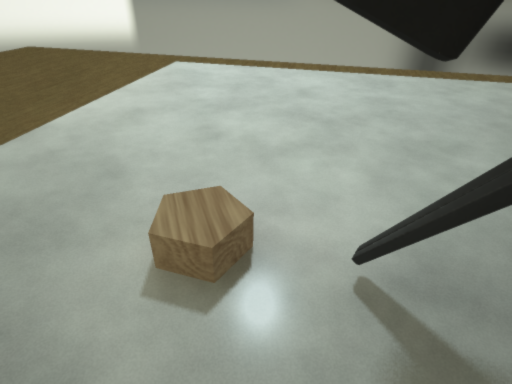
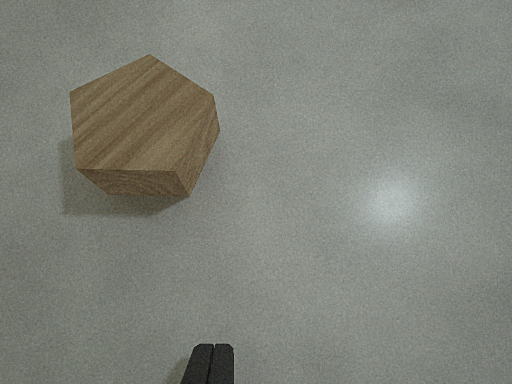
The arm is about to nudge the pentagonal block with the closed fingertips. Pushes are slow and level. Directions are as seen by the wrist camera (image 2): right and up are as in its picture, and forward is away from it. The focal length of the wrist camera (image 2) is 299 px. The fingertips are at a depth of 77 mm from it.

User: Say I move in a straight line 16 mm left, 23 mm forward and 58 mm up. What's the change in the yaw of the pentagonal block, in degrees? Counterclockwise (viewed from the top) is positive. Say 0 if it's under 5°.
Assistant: 15

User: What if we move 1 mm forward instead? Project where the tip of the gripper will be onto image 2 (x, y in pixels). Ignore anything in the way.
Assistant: (214, 347)
